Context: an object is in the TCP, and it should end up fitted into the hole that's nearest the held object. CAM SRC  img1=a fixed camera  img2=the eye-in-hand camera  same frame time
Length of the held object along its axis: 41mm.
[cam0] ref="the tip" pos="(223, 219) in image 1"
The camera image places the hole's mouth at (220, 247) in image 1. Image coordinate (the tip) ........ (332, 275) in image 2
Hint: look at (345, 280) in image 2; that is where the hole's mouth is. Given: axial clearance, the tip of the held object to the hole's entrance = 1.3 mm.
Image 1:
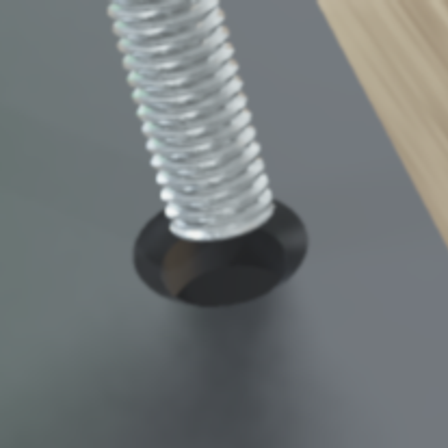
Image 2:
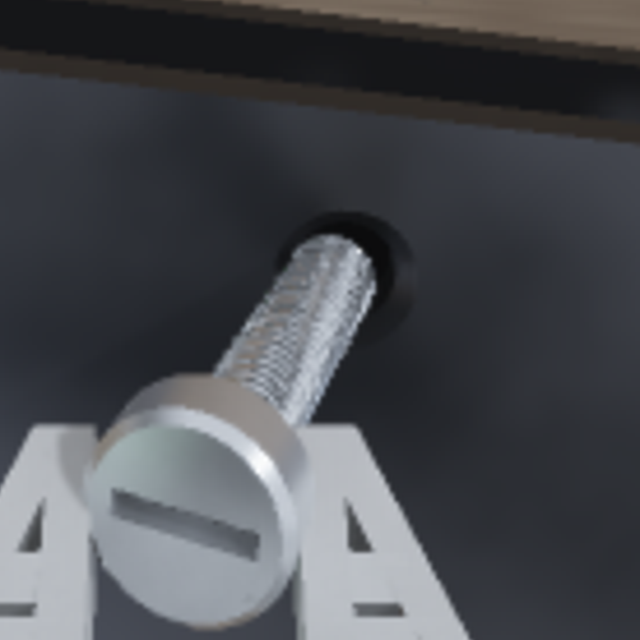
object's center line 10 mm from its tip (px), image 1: (188, 93)
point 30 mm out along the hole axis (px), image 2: (383, 464)
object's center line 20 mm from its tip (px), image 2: (271, 378)
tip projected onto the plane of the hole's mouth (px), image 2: (331, 269)
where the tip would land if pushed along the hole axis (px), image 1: (226, 233)

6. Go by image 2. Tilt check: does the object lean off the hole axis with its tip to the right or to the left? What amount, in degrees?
right, 18°

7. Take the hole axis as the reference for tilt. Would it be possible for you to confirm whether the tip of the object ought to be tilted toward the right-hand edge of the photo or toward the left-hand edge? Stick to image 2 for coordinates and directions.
It ought to be tilted toward the left-hand edge.

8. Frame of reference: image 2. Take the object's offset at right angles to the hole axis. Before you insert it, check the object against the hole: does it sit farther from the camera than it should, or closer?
Closer

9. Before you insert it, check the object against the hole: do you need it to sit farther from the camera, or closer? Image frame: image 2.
Farther

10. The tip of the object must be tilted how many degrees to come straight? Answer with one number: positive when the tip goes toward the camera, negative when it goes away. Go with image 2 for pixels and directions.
+5°

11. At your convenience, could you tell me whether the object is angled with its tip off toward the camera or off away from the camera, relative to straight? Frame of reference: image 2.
Away
